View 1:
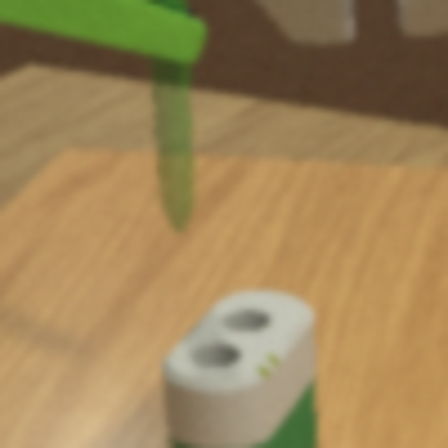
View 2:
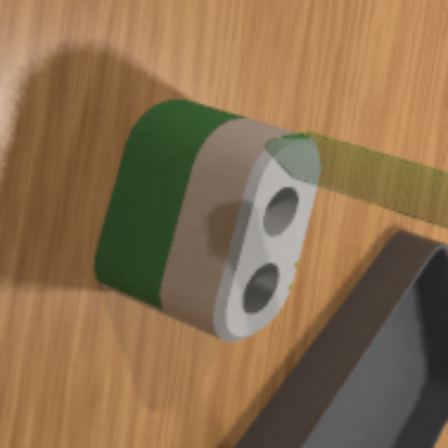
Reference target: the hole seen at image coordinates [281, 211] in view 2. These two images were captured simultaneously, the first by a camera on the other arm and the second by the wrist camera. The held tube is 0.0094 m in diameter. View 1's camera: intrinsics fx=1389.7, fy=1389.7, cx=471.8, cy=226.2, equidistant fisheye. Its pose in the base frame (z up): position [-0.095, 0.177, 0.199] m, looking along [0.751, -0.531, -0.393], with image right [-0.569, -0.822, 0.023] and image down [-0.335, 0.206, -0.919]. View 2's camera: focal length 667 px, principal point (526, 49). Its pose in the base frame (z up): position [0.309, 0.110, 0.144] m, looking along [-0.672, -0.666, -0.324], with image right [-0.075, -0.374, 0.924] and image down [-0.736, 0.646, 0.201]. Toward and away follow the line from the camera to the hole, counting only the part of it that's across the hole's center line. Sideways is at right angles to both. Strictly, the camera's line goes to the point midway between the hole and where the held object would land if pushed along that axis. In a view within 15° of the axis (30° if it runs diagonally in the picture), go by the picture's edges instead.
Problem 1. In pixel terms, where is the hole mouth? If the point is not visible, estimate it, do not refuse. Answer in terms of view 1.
(246, 320)
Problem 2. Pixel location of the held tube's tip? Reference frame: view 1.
(179, 232)
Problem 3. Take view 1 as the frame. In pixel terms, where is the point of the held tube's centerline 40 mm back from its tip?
(171, 82)
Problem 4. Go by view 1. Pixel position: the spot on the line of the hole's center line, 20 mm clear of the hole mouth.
(242, 245)
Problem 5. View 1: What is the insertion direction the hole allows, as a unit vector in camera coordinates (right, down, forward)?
[-0.02, 0.92, 0.39]
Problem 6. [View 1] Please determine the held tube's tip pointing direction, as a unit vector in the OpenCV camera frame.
[-0.02, 0.92, 0.39]
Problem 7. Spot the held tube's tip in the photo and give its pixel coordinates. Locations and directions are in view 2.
(268, 144)
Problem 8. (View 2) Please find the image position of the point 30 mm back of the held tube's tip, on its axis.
(399, 185)
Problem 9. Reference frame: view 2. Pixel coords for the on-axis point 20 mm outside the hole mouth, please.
(351, 235)
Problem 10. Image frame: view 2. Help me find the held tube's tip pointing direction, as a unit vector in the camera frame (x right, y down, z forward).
[-0.92, -0.20, 0.32]
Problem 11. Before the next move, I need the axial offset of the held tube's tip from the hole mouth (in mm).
12 mm
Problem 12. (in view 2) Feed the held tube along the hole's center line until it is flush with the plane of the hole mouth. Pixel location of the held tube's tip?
(221, 130)
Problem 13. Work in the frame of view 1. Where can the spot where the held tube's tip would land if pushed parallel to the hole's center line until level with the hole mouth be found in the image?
(182, 274)
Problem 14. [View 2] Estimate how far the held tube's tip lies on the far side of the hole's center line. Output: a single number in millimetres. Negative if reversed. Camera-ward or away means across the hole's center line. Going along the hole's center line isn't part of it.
-30
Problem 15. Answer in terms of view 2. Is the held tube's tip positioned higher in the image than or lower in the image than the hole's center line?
Higher
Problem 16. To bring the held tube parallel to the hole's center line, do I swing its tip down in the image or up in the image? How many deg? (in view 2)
0°
